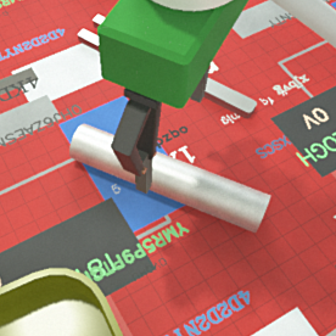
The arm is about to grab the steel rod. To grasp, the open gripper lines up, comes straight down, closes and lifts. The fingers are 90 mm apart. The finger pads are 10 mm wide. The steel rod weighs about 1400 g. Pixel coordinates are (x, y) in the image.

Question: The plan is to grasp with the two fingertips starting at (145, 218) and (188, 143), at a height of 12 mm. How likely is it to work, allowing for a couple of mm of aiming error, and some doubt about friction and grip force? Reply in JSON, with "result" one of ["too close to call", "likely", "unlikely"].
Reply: {"result": "likely"}
